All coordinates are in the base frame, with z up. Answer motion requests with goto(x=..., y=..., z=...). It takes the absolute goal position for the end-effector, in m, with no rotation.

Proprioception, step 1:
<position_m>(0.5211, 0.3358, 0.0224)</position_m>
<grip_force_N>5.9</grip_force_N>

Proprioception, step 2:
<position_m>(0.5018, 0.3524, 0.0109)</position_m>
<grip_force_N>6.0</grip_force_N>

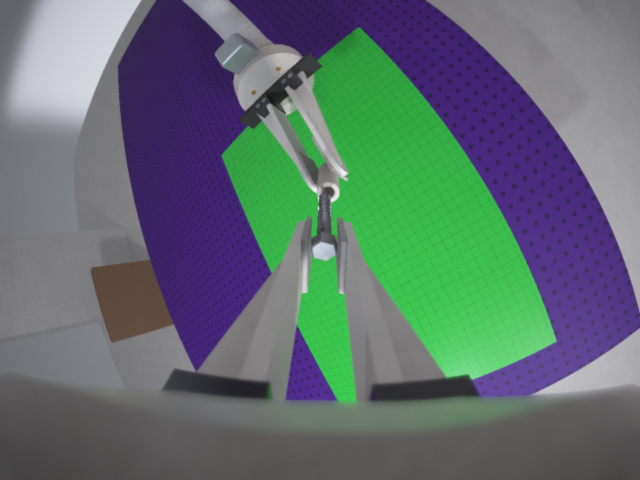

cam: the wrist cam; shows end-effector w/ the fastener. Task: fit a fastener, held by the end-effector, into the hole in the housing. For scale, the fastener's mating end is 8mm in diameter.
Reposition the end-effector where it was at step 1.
goto(x=0.5211, y=0.3358, z=0.0224)
